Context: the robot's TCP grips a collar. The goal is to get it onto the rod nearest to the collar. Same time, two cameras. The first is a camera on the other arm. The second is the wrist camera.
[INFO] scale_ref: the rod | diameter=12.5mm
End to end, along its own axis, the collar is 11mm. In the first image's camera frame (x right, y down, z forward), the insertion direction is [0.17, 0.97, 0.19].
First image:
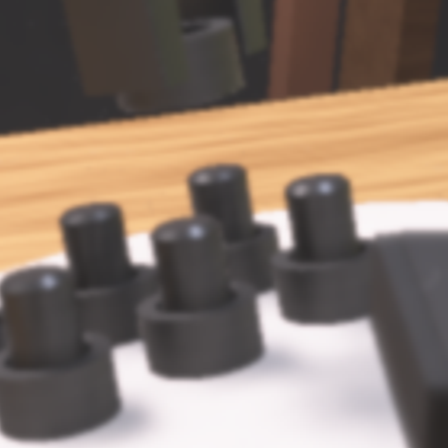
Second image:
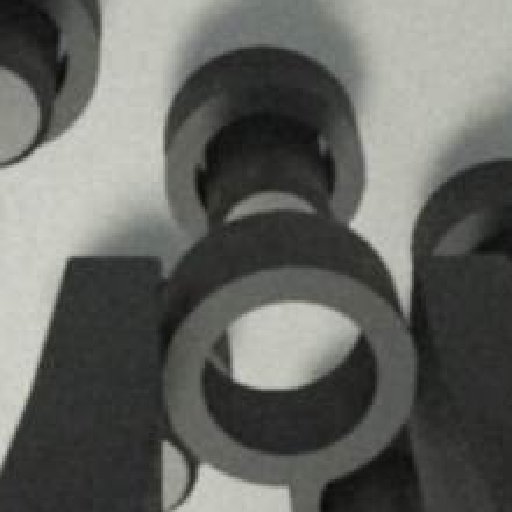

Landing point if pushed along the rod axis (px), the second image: (265, 207)
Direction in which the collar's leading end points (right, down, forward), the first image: [0.18, 0.96, 0.21]
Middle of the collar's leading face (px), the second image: (278, 316)
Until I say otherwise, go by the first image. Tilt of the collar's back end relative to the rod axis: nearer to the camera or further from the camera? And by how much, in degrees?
1 degree nearer
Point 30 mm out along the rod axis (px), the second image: (292, 398)
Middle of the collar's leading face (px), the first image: (181, 96)
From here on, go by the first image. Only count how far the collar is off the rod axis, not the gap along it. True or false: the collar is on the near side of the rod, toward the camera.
True
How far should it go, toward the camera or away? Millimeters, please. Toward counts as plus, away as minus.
-1.0 mm
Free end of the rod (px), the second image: (272, 238)
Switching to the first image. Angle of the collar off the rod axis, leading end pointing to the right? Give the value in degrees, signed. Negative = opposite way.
1
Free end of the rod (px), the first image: (183, 222)
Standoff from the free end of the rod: 21.8 mm
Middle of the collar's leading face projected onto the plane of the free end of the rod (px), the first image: (202, 221)
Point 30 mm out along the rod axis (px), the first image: (153, 51)
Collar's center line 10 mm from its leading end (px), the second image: (289, 374)
